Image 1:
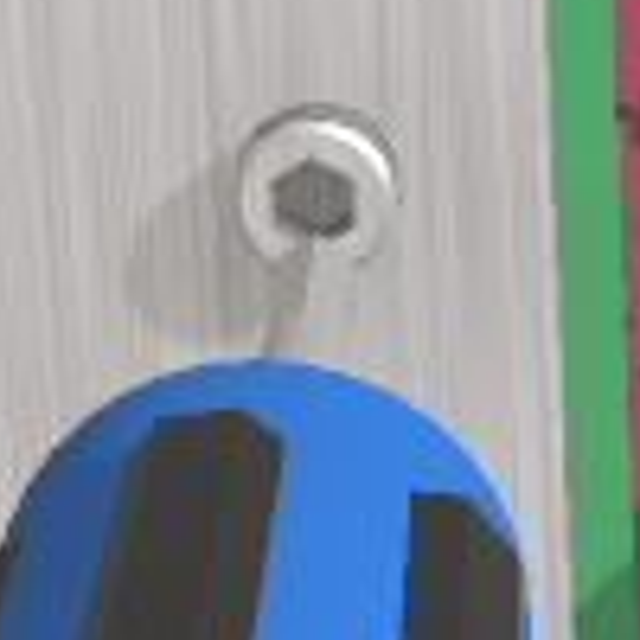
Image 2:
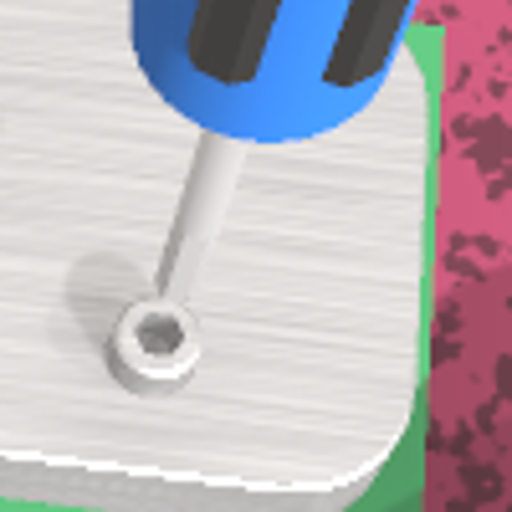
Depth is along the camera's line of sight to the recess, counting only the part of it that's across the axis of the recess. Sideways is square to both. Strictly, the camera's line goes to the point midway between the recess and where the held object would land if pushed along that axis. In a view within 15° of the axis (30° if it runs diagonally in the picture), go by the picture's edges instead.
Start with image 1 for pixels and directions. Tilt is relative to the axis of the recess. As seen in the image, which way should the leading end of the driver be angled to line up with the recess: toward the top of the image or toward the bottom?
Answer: bottom

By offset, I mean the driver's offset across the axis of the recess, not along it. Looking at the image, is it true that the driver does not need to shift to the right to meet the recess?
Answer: Yes
